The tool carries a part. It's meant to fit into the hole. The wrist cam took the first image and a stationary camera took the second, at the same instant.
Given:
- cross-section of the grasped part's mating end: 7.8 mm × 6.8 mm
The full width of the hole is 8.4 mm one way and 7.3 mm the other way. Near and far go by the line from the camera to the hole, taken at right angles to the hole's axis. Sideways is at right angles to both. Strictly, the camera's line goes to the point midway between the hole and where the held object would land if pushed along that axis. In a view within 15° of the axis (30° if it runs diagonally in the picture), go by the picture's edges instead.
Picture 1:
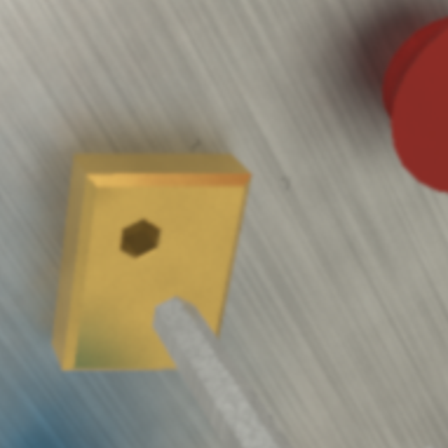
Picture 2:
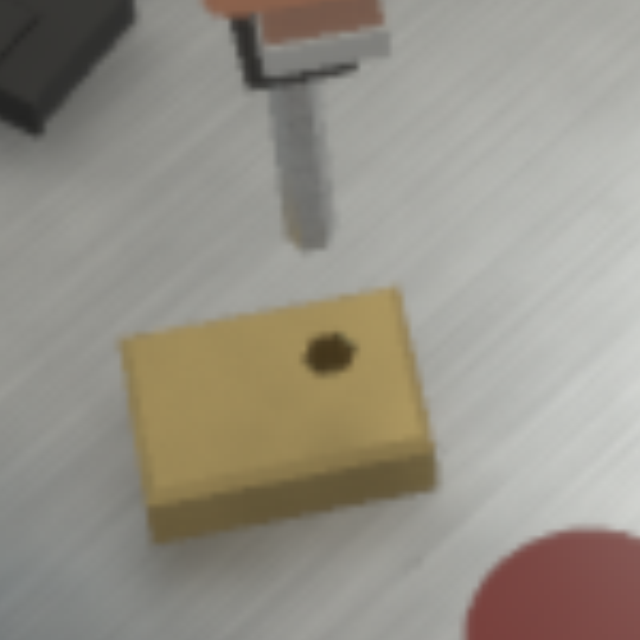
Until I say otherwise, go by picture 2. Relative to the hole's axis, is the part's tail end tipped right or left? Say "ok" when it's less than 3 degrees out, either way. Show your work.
Tip at [311, 234]
30 mm back along its center line: [297, 112]
If it were straight, that would be at [297, 110]
The difference has a component of 0.8 px left
At about 6.88 px/mm, that's 0.8 / 6.88 = 0.1 mm
Its tail end leans asin(0.1 / 30) = 0° that way
=> ok

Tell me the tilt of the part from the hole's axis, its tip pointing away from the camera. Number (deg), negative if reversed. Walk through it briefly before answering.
If it were straight, the part would be seen about 37° from end-on
It's seen about 36° from end-on
Its tail end leans 37 - 36 = 1° toward the camera, so its tip points away from the camera
=> 1

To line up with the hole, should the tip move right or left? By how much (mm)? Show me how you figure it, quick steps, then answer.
Tip at [311, 234], hole at [329, 353]
Gap along the axis ≈ 27.5 mm
Pushed straight in, it lands at [322, 341]
Its miss has a component of 5.2 px left
Scale that way ≈ 6.47 px/mm
Offset = 5.2 / 6.47 = 0.8 mm
=> Right, 0.8 mm

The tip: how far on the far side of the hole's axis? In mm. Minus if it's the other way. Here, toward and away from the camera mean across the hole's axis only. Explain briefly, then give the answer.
Picture 2: tip at [311, 234], hole at [329, 353]
Picture 1: tip at [172, 314], hole at [140, 239]
Let g be the gap along the axis, d the offset away from picture 2's camera, and s the offset to the right in picture 2
s ≈ -0.8 mm
In picture 2 it looks 18.0 mm out along the axis: 0.58 g + 0.81 d = 18.0
In picture 1 it looks 13.6 mm out along the axis: 0.52 g - 0.55 d - 0.65 s = 13.6
Solving: g = 27.7 mm, d = 2.4 mm
=> 2.4

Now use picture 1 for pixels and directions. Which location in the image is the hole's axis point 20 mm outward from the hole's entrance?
[173, 289]

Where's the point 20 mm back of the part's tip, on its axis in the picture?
[216, 381]

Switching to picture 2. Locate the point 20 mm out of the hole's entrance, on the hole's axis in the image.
[320, 276]

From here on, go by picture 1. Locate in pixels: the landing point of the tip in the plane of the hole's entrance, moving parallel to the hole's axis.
[127, 242]

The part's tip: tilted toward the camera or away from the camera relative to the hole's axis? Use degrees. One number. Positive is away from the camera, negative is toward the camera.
-1
